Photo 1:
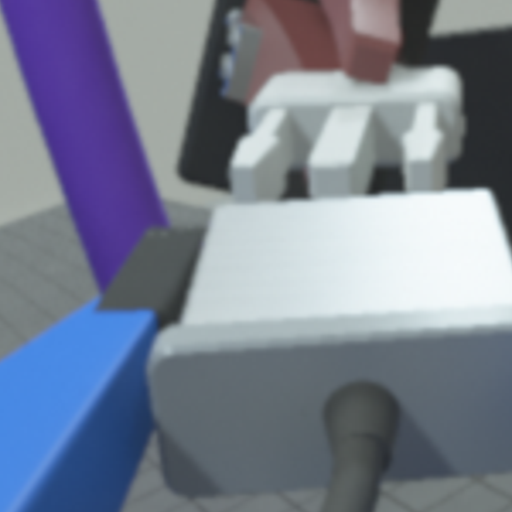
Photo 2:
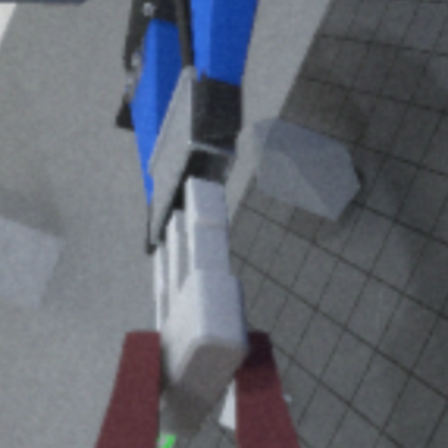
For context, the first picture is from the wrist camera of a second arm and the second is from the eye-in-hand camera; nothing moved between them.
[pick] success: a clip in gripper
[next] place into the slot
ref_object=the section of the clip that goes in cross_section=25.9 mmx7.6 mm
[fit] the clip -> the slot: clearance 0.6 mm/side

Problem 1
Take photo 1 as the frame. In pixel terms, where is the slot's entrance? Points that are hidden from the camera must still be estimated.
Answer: (357, 246)

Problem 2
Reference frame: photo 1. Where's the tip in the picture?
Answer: (332, 193)

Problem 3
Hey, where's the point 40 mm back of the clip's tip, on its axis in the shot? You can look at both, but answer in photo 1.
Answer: (362, 112)

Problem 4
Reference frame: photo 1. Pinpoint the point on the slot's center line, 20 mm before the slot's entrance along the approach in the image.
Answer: (355, 181)

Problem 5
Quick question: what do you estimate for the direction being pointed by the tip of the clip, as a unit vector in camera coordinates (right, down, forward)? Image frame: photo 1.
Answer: [0.02, 0.32, -0.95]

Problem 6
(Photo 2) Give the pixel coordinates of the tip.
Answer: (188, 220)

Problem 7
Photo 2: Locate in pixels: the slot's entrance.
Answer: (192, 200)

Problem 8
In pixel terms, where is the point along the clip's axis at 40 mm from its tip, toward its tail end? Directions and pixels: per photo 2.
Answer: (194, 368)

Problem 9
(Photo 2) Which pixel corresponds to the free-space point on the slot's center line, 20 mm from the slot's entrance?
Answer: (192, 256)

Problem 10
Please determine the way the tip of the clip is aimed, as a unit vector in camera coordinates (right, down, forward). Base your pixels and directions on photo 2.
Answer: [-0.03, -0.74, 0.67]

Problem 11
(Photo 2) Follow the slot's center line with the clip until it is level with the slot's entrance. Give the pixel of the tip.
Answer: (188, 189)

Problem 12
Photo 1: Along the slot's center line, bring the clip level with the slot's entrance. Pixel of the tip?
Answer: (331, 233)

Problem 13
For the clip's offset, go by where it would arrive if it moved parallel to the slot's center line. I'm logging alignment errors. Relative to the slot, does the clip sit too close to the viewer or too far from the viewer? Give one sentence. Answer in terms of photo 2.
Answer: It sits too close to the viewer.

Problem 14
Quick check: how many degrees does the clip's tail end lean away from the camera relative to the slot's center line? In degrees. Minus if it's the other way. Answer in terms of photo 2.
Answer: 6

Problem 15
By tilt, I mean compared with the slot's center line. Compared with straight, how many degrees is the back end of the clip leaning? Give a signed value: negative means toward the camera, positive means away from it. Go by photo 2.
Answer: +6°

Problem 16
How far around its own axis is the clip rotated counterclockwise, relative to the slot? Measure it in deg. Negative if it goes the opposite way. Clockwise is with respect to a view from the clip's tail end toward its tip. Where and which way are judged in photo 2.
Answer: -1

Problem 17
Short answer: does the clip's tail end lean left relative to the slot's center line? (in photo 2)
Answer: No

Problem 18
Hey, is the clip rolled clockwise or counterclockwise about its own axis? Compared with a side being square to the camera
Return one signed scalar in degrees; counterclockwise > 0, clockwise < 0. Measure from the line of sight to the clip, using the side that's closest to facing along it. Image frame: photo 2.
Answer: -21

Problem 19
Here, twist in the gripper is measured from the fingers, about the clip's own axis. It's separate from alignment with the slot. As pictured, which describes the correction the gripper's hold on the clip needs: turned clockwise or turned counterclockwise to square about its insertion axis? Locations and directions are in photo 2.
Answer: It needs to be turned counterclockwise.
